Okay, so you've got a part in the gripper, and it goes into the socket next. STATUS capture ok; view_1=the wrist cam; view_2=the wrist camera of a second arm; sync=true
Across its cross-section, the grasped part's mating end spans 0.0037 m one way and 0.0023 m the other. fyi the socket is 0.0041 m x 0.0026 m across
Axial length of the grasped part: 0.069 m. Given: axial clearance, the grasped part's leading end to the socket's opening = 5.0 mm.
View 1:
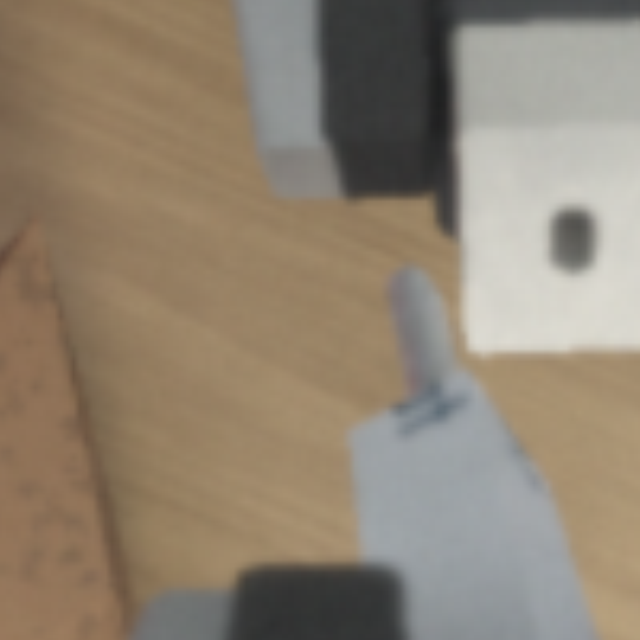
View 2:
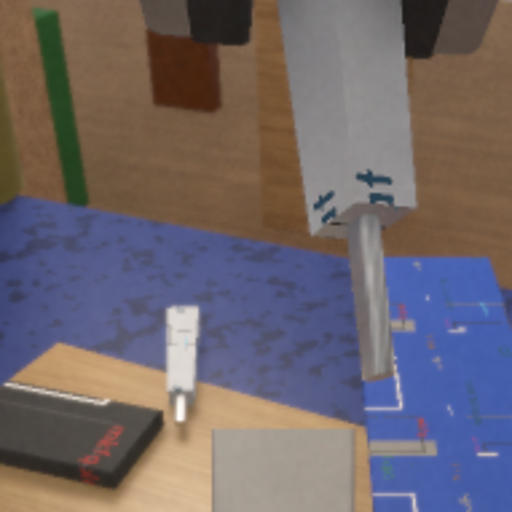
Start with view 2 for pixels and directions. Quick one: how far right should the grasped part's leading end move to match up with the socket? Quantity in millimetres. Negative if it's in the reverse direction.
-8.8

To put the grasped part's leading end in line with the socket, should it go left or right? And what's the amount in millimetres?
Left, 8.8 mm

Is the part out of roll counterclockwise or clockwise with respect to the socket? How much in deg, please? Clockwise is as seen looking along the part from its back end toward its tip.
Counterclockwise, 27.3°

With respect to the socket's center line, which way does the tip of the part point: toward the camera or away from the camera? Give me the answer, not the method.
Toward

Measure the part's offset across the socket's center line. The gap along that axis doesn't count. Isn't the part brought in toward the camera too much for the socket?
No

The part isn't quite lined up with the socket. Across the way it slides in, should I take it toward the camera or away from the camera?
toward

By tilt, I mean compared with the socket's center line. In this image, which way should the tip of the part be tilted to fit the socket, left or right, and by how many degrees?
Left, 6.2 degrees

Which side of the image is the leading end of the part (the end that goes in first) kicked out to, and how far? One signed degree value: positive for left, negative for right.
-6.2°
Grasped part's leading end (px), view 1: (414, 293)
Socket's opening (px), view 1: (573, 241)
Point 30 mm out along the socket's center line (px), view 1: (623, 543)
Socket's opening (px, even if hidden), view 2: (283, 431)
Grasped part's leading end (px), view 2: (379, 377)
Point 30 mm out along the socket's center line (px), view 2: (283, 98)
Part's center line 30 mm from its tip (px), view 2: (344, 61)
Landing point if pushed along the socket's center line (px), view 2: (379, 432)
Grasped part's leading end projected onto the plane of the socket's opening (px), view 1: (413, 251)
